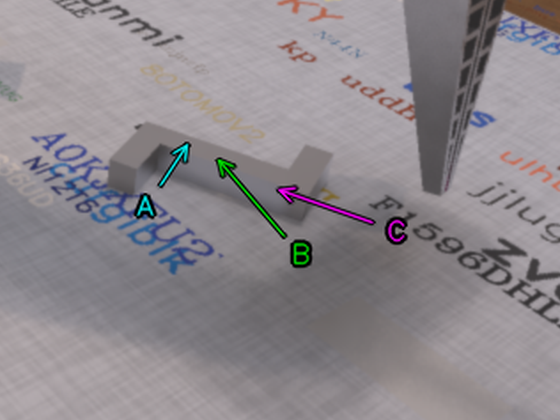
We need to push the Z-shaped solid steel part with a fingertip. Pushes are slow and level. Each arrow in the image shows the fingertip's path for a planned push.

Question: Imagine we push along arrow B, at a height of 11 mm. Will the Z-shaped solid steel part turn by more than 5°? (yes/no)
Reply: yes
